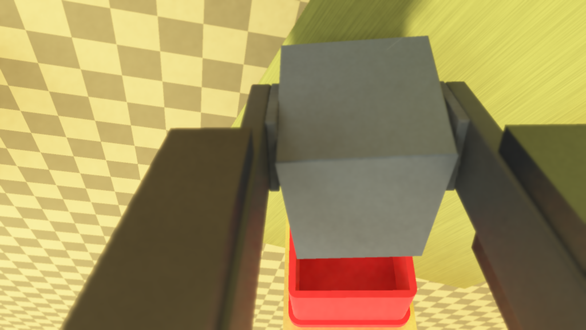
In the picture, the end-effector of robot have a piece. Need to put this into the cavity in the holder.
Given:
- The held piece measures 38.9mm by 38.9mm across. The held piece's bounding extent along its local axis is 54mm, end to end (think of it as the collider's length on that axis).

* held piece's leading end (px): (354, 204)
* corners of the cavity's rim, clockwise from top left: (296, 193), (396, 191), (410, 290), (295, 290)
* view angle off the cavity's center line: 26°
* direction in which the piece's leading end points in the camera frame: [0.10, 0.57, 0.82]
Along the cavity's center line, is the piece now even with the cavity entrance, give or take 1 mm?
no
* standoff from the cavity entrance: 25.7 mm
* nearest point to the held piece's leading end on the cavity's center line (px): (352, 205)
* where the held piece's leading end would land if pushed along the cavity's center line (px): (350, 237)
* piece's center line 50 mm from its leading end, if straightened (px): (365, 102)
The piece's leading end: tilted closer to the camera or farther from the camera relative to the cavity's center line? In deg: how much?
0°
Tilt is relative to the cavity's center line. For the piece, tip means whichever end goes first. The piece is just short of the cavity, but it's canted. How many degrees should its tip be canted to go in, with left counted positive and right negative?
+2°
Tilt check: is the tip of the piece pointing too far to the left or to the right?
right
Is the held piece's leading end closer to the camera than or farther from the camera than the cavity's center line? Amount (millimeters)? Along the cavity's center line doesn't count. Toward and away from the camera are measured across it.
farther, 0.6 mm
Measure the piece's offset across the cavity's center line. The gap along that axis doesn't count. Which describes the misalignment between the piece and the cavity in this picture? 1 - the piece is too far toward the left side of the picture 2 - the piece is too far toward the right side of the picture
2
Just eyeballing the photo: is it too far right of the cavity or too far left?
It's too far right.
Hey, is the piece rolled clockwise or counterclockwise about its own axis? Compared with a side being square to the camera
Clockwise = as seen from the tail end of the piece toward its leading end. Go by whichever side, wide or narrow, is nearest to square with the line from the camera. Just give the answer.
counterclockwise
